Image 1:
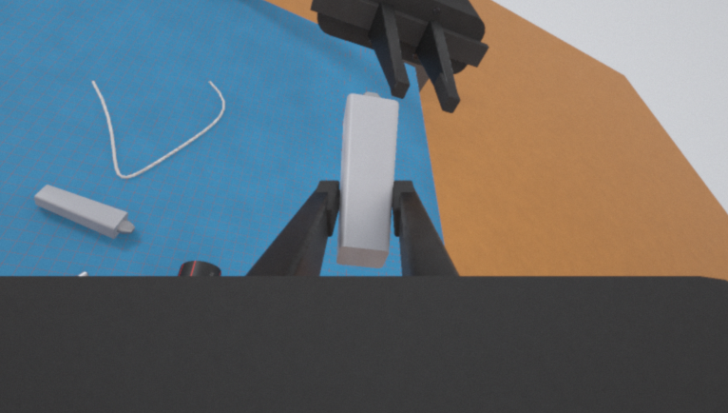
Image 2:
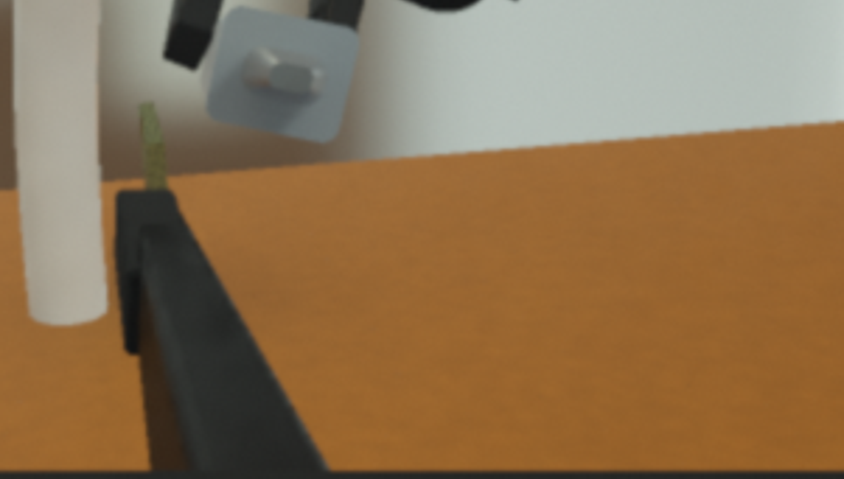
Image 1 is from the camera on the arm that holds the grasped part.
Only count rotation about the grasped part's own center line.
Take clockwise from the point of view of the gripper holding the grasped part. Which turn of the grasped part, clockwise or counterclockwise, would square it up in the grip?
counterclockwise
